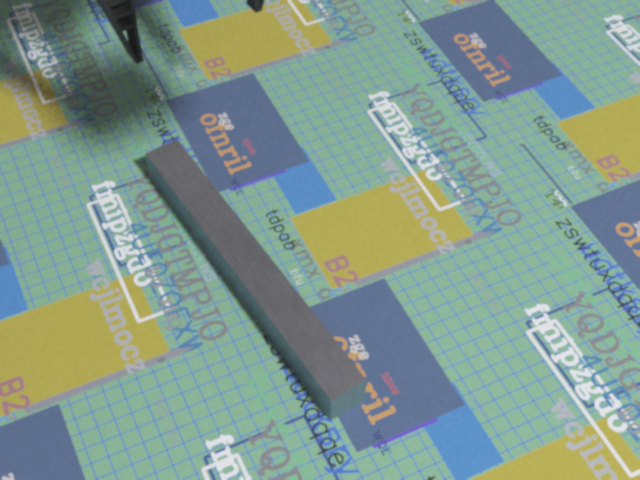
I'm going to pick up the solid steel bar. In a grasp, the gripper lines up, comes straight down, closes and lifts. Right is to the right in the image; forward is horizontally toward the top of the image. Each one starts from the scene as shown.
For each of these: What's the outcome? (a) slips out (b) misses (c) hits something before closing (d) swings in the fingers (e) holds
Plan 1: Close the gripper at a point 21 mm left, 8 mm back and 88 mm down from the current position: d
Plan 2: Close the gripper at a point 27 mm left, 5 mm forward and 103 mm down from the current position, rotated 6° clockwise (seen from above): c
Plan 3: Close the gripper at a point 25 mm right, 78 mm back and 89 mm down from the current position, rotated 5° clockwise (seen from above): e
